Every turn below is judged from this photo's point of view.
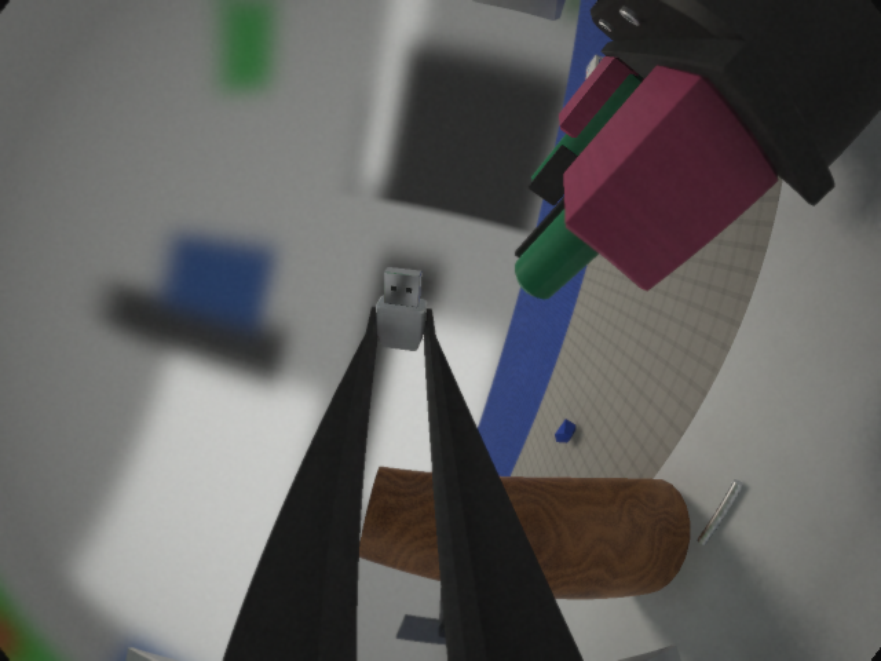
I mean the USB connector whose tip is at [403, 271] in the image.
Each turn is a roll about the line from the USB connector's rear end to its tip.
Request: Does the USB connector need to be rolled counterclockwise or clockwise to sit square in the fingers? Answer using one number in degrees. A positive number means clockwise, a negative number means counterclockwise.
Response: -10
